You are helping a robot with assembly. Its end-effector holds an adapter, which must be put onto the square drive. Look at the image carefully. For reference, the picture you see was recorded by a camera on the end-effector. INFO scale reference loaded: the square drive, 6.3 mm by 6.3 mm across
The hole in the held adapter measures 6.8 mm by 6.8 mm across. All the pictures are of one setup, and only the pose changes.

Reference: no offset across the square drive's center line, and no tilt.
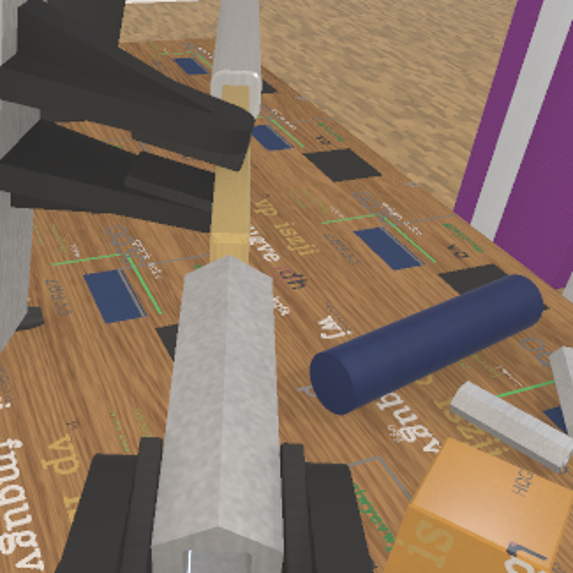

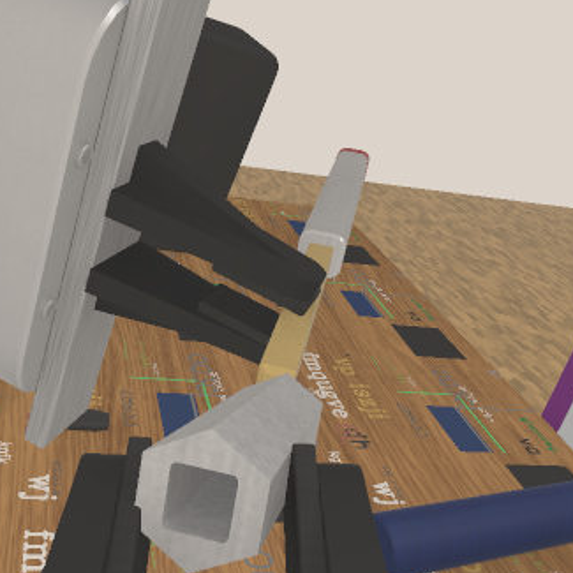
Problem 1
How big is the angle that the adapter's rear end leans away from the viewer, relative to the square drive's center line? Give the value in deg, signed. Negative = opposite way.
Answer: -20.2
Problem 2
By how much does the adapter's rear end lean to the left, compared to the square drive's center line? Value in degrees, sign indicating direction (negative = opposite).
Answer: 6.3
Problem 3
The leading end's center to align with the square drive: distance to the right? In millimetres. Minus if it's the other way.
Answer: -2.6
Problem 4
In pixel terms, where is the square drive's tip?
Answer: (273, 385)
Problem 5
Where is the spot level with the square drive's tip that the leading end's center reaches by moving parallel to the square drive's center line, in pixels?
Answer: (288, 390)
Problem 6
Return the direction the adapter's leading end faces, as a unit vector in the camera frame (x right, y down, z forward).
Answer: [0.25, -0.13, 0.96]

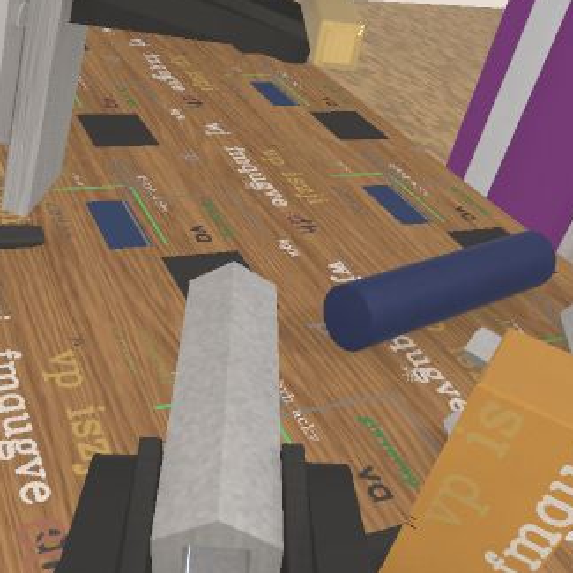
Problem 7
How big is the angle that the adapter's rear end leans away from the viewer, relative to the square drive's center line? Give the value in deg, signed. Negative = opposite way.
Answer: -2.2
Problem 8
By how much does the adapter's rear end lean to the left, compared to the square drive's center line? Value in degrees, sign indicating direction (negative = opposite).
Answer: 0.6
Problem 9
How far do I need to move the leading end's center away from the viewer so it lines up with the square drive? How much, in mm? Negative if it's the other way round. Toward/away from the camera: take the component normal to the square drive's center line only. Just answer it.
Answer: -27.3
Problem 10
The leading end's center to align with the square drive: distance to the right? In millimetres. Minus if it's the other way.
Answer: 18.7
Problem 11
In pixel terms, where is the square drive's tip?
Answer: (339, 48)
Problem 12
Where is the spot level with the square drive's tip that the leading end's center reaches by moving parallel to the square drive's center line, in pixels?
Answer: (234, 230)
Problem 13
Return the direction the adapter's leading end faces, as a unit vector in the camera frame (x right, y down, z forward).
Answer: [0.05, -0.64, 0.77]

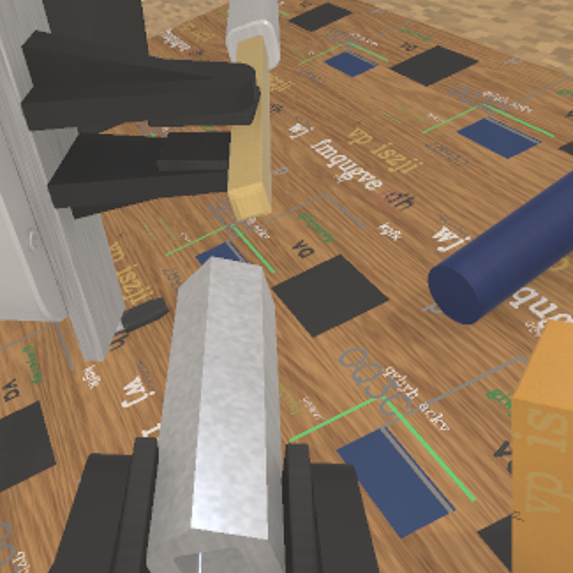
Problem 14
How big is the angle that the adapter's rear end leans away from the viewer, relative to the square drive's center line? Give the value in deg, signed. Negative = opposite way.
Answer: -3.9
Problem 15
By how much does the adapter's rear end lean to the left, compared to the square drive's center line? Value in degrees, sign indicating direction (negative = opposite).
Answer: -0.5
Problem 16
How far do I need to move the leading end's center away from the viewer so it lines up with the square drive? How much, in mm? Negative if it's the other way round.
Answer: -0.8
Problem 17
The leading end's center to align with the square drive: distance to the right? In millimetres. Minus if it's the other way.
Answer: 3.0
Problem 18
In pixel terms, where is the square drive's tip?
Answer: (249, 205)
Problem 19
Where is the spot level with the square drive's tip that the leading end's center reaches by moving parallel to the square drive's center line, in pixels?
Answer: (232, 209)
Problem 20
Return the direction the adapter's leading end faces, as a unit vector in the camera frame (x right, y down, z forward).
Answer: [0.04, -0.66, 0.75]

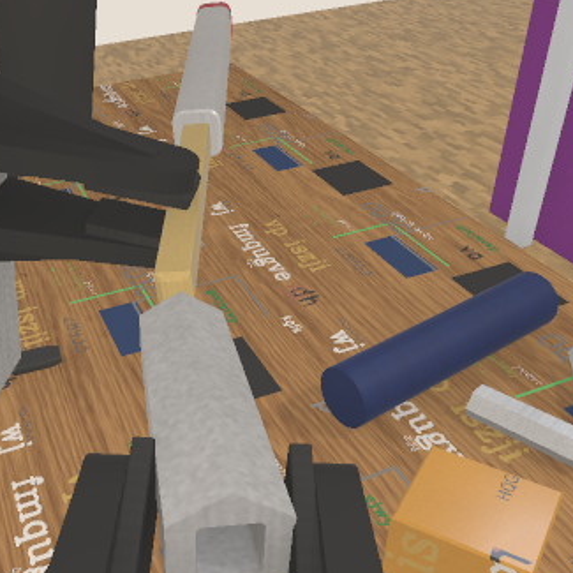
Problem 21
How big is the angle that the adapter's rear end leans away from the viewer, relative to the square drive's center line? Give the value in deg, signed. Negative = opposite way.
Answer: -11.2
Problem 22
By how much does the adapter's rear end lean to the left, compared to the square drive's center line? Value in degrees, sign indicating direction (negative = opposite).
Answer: -8.7
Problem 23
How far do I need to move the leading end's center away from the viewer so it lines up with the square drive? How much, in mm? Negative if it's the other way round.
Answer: 1.1
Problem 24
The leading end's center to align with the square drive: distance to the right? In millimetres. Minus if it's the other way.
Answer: -2.1
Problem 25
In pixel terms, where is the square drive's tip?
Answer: (173, 291)
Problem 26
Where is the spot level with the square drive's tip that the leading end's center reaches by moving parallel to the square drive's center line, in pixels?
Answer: (187, 288)
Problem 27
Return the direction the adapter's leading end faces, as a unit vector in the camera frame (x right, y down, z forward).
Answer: [-0.14, -0.50, 0.85]

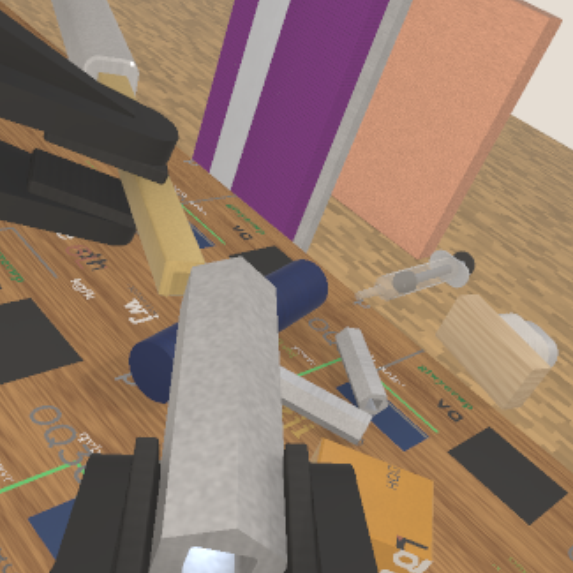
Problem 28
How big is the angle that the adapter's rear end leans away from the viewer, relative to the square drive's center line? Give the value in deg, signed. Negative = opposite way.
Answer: -9.6
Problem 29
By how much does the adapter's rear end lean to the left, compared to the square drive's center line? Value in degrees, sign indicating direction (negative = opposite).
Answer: 14.7
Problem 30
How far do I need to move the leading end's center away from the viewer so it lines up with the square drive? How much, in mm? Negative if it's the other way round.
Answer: -2.9
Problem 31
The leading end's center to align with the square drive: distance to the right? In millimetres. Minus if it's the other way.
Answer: -5.3
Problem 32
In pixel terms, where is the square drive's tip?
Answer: (183, 283)
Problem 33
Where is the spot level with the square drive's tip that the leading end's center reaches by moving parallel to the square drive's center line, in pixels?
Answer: (222, 284)
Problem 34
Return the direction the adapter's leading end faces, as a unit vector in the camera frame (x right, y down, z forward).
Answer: [0.04, -0.66, 0.75]

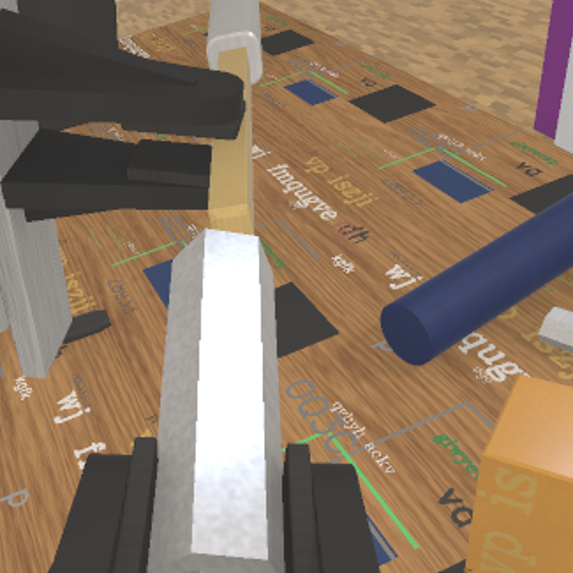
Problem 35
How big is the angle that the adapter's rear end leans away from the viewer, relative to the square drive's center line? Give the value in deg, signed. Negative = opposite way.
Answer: 6.9
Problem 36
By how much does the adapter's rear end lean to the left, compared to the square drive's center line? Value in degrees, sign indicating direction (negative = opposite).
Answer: -0.6
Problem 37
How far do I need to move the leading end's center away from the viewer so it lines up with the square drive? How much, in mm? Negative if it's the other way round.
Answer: 0.7
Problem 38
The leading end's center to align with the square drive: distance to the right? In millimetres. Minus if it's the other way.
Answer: 1.0
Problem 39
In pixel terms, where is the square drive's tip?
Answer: (231, 228)
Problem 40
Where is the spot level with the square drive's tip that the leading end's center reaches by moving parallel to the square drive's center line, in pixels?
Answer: (224, 224)
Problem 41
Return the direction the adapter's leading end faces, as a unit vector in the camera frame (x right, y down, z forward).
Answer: [0.02, -0.78, 0.63]
